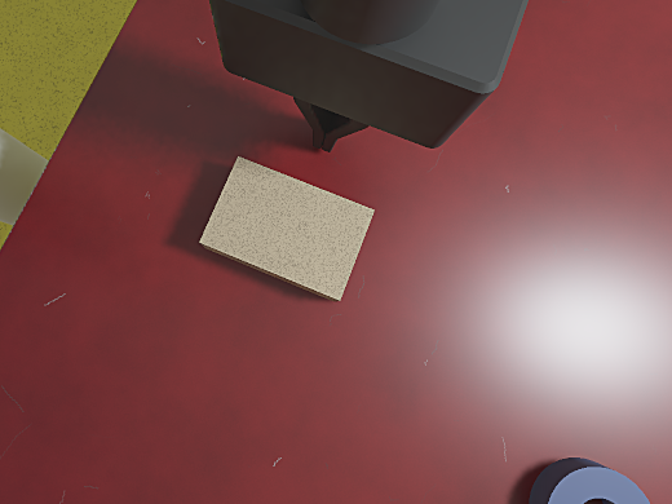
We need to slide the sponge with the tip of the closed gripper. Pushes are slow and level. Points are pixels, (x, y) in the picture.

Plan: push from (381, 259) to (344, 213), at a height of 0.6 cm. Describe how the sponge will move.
It slides, and turns counterclockwise by about 15° (seen from above).

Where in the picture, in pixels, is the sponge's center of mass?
(287, 230)

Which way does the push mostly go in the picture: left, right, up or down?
up
